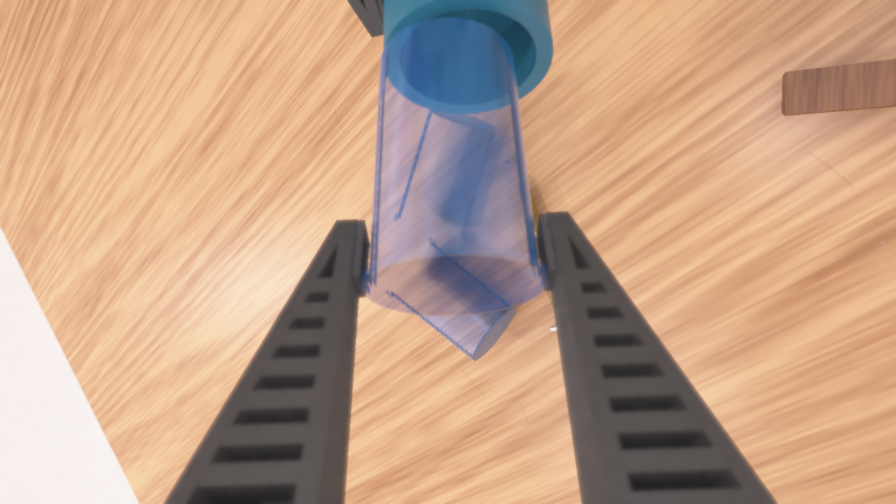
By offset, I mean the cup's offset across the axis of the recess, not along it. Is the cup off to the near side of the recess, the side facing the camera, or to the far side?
near
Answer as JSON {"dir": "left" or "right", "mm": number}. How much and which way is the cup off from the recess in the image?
{"dir": "left", "mm": 5.9}
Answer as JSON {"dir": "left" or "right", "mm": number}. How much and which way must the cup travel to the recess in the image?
{"dir": "right", "mm": 5.9}
